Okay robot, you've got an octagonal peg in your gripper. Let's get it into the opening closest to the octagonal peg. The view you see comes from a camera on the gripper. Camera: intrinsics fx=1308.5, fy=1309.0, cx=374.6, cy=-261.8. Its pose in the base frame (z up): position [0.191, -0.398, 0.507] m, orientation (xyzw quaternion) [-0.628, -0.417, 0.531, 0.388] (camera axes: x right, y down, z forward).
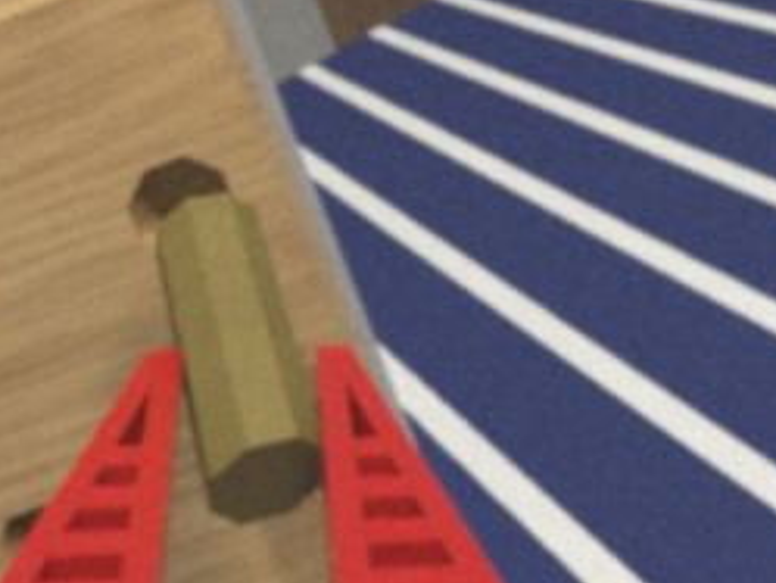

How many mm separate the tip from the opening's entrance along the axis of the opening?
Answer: 14.4 mm
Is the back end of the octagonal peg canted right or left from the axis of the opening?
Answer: Right
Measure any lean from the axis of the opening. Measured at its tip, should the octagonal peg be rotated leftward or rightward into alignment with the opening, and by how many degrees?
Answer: Rightward, 15°
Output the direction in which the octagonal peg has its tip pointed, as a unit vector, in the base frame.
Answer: [-0.91, -0.09, 0.41]
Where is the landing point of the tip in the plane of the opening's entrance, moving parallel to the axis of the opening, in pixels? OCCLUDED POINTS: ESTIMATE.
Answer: (210, 184)
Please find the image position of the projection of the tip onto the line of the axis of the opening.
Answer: (175, 257)
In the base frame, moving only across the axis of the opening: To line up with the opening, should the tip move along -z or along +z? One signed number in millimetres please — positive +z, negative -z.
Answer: -1.7
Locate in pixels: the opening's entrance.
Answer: (182, 207)
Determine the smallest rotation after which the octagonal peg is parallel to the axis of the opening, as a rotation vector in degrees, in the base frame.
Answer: [0, -24, -5]
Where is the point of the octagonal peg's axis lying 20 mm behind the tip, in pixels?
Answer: (238, 358)
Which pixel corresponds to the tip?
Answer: (206, 232)
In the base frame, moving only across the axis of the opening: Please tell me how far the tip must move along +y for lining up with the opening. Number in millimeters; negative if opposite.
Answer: -5.0
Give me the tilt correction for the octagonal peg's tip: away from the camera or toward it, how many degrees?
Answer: Away from the camera, 20°
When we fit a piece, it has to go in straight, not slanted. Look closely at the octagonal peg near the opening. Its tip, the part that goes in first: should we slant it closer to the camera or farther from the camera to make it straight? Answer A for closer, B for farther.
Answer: B
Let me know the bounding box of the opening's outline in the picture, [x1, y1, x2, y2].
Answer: [129, 157, 234, 257]
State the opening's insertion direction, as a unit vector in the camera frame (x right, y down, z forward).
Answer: [-0.09, -0.11, 0.99]
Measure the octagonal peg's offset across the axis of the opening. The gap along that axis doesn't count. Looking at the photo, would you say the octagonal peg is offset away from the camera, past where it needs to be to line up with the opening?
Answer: No
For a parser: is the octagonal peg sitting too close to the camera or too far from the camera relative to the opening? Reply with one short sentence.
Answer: It is too close to the camera.
